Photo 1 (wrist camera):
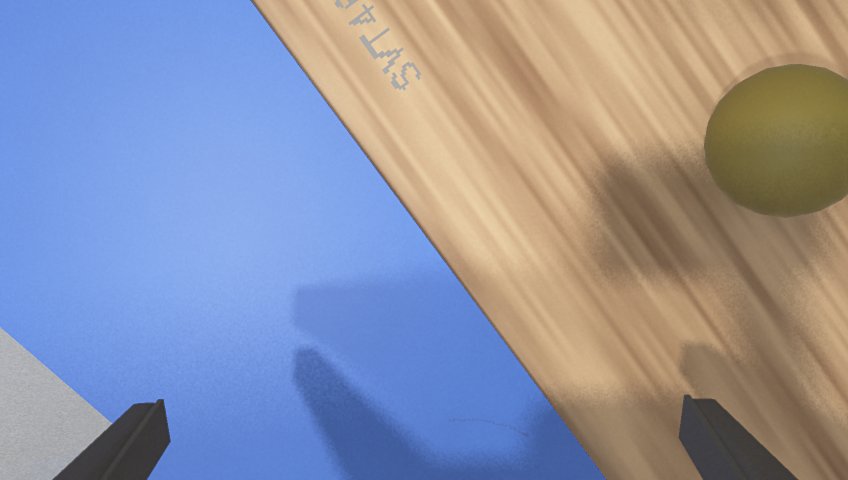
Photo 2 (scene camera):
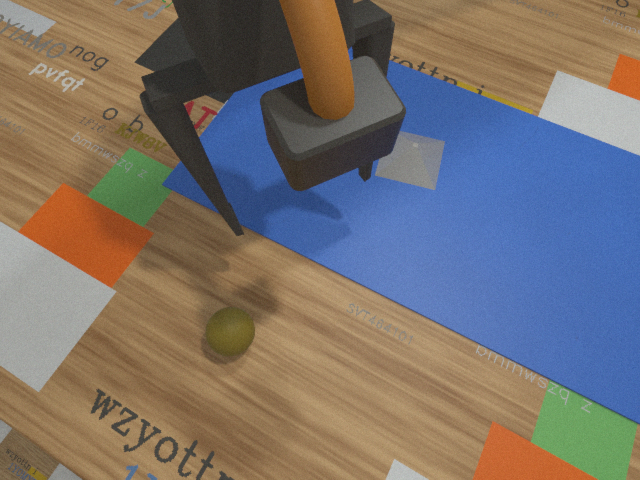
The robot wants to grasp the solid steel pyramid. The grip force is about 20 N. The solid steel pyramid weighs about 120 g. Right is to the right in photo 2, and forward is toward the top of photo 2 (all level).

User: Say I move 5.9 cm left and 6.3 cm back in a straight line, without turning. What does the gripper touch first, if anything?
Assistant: Nothing
